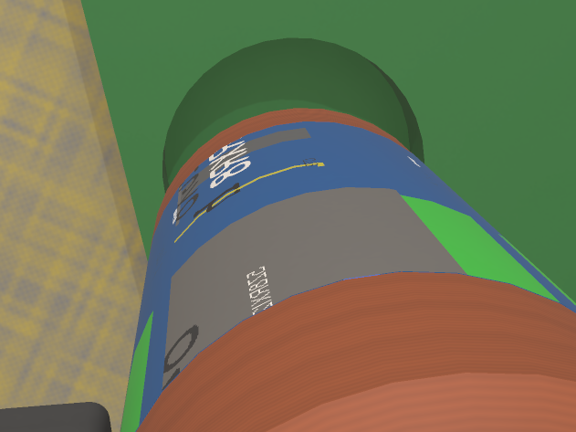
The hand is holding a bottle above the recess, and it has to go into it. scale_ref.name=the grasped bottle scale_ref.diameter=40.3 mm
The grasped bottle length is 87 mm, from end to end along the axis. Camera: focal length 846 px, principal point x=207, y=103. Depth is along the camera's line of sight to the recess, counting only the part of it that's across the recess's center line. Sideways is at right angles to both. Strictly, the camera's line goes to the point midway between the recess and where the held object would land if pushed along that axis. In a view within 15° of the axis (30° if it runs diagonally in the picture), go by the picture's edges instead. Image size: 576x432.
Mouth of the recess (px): x=293, y=168
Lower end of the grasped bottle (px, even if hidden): x=299, y=250
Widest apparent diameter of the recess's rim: 262 px
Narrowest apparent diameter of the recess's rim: 252 px
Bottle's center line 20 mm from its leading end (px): x=319, y=310
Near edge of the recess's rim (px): x=247, y=46
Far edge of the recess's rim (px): x=337, y=284
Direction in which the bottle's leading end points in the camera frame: [-0.01, -0.17, 0.99]
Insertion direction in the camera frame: [-0.01, -0.17, 0.99]
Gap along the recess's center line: 42.2 mm
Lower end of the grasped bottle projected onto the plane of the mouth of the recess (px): x=273, y=172
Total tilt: 0°
